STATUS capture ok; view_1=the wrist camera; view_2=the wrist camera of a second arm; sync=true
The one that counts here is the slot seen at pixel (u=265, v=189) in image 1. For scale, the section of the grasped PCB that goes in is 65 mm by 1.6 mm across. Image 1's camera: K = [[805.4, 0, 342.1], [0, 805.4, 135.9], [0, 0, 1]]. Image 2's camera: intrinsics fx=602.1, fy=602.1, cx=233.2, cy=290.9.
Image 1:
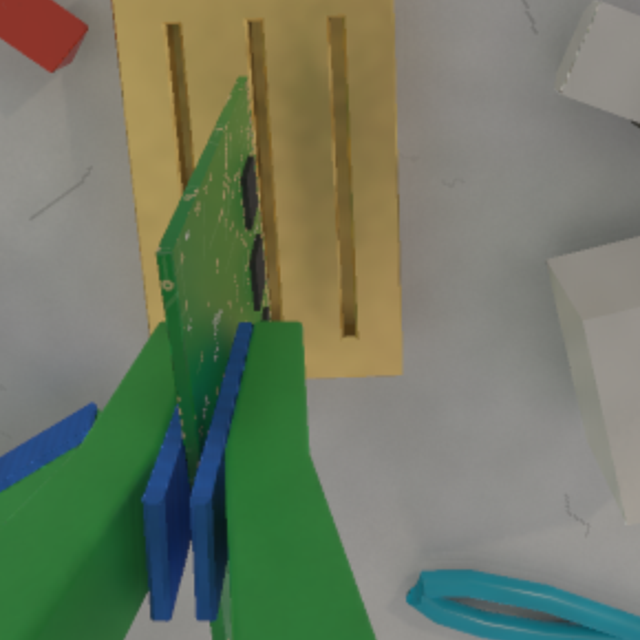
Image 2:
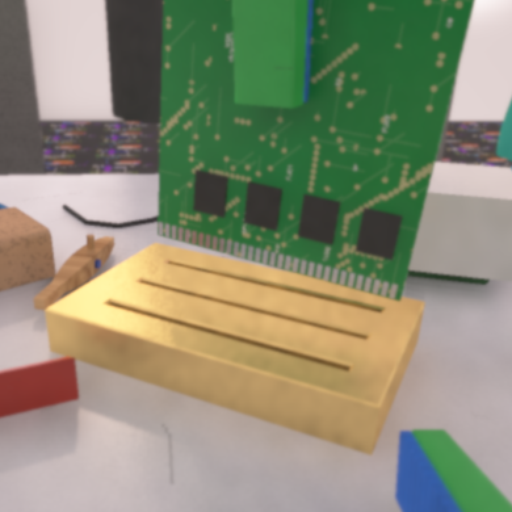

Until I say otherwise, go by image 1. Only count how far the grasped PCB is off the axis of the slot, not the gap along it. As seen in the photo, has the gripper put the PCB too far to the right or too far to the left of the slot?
It has put it too far to the right.
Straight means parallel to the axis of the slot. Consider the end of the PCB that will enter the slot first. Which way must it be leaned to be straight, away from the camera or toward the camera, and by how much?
Away from the camera, 3°
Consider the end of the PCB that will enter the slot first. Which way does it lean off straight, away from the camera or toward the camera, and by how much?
Toward the camera, 3°
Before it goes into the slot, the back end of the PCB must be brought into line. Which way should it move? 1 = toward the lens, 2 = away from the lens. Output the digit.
1
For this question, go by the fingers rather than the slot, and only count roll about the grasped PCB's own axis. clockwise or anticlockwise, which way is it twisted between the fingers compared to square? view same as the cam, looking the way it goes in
anticlockwise
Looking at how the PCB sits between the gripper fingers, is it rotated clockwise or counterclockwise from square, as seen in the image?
Counterclockwise
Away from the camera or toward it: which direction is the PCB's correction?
Toward the camera.
